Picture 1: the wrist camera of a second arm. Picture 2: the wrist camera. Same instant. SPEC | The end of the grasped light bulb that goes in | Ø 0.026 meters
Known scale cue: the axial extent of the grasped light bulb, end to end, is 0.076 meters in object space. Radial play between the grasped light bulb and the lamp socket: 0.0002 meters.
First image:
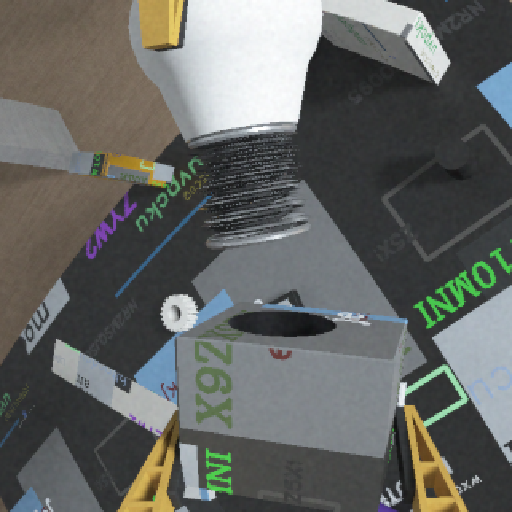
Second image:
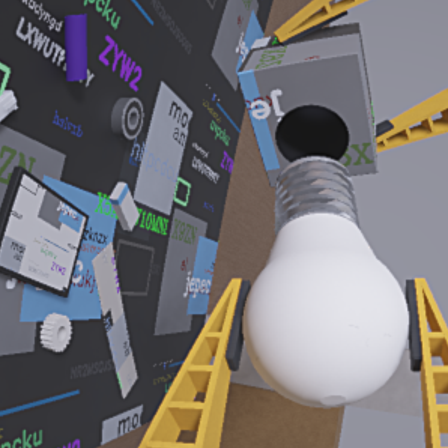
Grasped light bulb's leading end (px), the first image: (258, 238)
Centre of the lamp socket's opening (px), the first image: (282, 322)
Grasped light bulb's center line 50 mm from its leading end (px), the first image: (227, 35)
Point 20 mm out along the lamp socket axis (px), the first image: (285, 241)
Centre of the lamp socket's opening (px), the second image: (312, 138)
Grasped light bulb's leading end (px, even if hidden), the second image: (313, 184)
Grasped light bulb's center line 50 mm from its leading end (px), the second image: (324, 312)
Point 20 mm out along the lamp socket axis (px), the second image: (307, 167)
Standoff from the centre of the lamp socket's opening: 20.3 mm
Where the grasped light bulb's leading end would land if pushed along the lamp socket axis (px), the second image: (317, 153)
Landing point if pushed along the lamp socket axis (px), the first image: (255, 320)
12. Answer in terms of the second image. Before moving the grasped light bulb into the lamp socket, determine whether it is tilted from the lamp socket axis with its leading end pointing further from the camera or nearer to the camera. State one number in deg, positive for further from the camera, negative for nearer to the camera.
-8
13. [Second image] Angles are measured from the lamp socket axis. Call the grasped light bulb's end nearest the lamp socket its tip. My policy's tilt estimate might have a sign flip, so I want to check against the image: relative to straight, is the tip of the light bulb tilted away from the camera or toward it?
The tip is tilted toward the camera.
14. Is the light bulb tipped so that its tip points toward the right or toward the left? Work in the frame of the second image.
Its tip points toward the left.
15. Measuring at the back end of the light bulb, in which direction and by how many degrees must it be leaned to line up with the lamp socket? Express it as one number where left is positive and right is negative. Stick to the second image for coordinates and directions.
+8°
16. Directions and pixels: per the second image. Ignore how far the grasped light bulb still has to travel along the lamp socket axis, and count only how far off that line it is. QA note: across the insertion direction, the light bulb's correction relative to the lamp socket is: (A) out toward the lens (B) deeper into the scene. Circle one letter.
A
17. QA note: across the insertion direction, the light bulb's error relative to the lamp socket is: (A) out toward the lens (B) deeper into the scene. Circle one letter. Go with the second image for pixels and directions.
B
